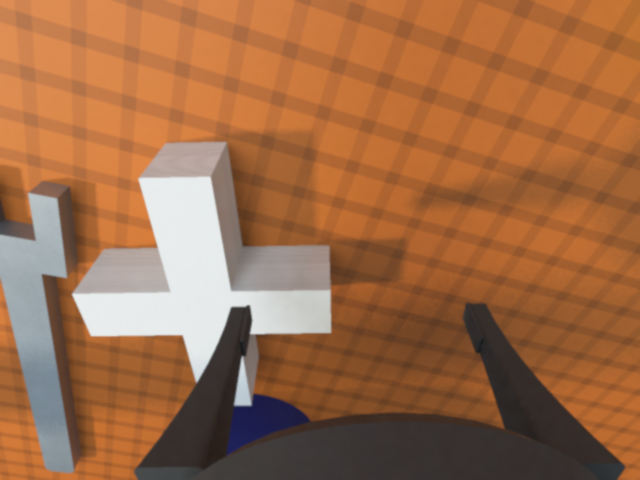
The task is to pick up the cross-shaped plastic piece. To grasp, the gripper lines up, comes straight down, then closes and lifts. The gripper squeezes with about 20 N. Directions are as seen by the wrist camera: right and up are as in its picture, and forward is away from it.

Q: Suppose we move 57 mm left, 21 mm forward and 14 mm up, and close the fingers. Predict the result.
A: The fingers miss it, and close on air.

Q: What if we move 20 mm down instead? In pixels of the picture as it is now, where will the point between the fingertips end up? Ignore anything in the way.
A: [357, 375]

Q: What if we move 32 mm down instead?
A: [357, 415]

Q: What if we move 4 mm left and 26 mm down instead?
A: [343, 396]

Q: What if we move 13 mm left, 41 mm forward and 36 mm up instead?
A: [316, 206]

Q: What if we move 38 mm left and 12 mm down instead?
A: [235, 351]

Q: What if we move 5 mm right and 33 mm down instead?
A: [372, 416]

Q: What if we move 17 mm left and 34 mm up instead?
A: [304, 200]
